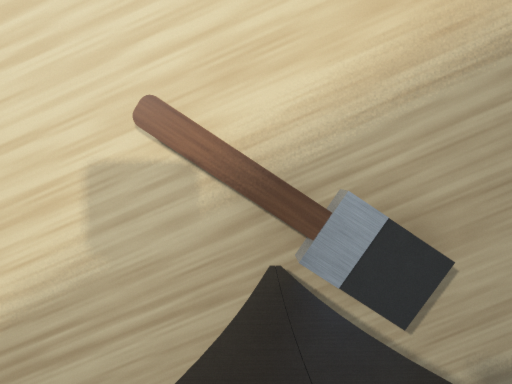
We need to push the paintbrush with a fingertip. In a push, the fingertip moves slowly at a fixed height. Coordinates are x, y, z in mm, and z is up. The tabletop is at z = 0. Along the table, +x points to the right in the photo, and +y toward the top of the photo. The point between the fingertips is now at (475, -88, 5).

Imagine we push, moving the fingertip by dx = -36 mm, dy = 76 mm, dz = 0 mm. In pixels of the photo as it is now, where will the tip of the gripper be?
(209, 140)

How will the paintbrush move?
It slides, and turns clockwise by about 10° (seen from above).

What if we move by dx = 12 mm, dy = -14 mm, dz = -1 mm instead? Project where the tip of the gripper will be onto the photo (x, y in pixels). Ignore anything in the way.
(295, 298)

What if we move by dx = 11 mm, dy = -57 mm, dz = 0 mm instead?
(293, 370)

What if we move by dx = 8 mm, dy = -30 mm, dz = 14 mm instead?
(292, 344)
